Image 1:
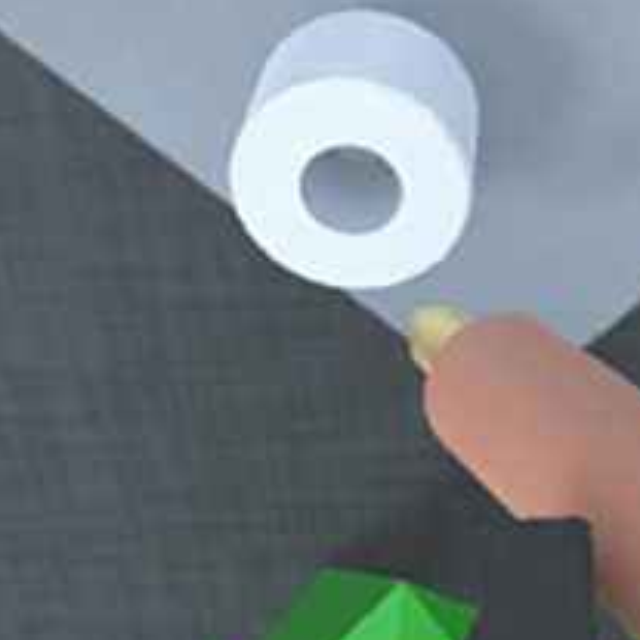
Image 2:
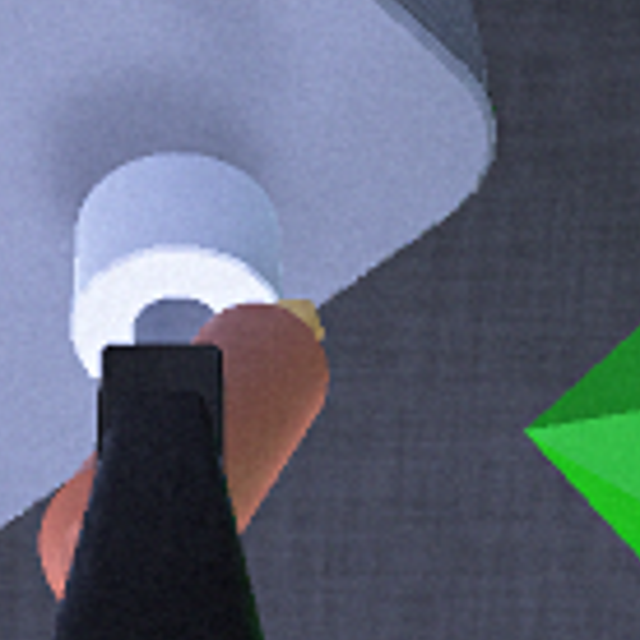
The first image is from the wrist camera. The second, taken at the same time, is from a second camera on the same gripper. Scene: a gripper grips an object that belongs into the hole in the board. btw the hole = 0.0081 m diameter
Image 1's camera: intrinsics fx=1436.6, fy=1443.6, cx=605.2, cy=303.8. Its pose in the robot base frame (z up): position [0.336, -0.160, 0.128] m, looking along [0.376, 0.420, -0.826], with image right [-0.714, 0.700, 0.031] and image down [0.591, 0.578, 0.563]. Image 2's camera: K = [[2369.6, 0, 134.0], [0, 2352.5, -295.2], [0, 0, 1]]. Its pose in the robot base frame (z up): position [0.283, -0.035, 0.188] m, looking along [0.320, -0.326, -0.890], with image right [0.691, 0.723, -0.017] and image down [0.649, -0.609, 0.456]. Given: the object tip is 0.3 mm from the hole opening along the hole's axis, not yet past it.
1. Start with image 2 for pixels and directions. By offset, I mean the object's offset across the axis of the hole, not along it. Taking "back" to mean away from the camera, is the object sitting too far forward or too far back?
too far forward
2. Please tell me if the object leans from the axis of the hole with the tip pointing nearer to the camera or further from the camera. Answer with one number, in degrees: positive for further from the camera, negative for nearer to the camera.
26
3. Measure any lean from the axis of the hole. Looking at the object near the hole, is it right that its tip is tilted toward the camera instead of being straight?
No
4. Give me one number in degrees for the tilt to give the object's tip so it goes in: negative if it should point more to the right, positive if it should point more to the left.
+14°
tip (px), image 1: (410, 312)
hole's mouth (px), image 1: (351, 190)
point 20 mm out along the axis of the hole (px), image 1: (316, 343)
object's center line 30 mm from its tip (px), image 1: (562, 440)
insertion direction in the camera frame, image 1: [-0.03, -0.56, 0.83]
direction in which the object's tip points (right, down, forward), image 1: [-0.44, -0.26, 0.86]
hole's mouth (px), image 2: (178, 331)
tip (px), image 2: (309, 304)
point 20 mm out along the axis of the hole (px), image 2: (177, 506)
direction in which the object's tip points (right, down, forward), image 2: [0.27, -0.03, 0.96]
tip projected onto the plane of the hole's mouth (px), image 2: (309, 301)
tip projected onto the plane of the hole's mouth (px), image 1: (410, 309)
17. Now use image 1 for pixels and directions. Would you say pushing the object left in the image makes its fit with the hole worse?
No
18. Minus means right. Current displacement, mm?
-6.3 mm
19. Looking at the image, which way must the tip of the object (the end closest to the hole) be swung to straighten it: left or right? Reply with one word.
right
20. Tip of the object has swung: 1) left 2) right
1
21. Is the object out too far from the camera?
Yes
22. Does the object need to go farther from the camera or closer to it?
Closer to the camera, by 10.0 mm.
